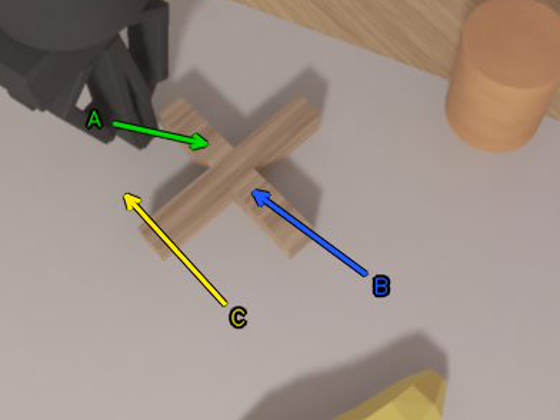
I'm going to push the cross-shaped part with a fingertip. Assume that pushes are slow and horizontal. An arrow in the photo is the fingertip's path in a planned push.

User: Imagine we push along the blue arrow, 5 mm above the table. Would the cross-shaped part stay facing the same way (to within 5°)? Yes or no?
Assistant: Yes

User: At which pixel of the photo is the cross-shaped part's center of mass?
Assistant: (233, 175)

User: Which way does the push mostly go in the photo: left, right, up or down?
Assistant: left

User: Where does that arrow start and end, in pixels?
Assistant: From (365, 273) to (255, 192)
